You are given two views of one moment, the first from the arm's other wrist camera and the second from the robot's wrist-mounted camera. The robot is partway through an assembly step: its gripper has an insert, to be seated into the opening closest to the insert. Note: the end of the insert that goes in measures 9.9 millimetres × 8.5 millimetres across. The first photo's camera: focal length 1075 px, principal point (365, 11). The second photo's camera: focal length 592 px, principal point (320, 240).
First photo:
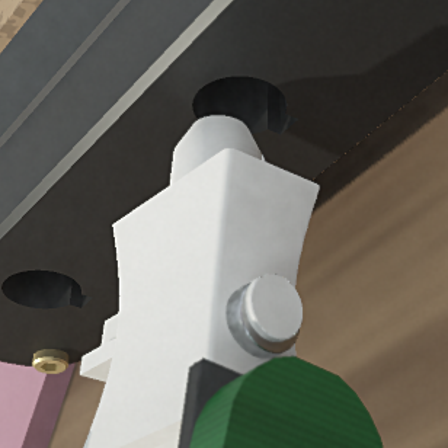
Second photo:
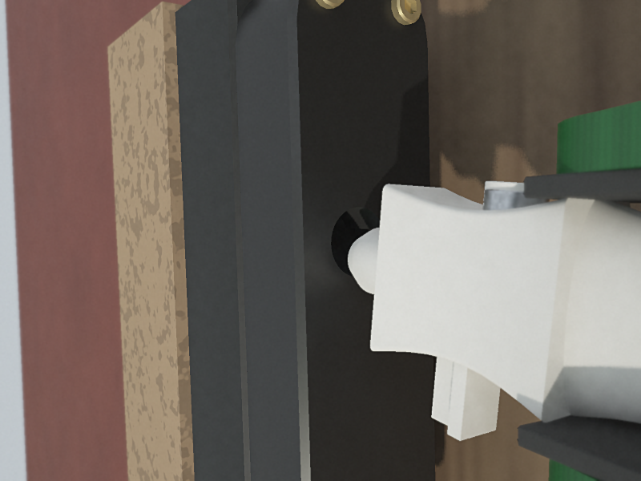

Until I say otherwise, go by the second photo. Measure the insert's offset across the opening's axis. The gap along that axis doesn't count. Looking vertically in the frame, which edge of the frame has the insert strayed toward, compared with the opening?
The bottom edge
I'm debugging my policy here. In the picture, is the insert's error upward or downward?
Downward
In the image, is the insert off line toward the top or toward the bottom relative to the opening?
Toward the bottom
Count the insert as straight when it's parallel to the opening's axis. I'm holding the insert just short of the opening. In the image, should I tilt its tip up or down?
Down
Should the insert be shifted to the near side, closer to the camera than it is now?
No
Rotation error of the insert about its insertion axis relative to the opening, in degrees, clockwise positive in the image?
+3
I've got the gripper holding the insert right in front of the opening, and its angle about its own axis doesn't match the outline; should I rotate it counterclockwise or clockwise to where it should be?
Rotate it 3° counterclockwise.
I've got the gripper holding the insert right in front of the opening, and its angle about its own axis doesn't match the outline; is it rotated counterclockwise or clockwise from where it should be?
It's rotated 3° clockwise from where it should be.
